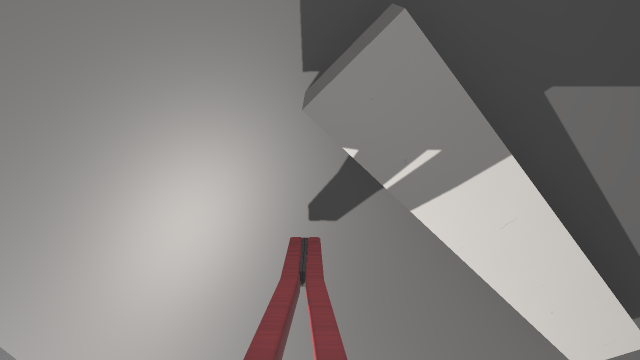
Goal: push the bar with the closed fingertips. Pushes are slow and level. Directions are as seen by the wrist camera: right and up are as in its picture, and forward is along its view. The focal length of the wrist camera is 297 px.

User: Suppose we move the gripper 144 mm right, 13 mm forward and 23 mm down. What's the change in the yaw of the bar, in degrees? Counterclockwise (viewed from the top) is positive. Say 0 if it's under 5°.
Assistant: 11
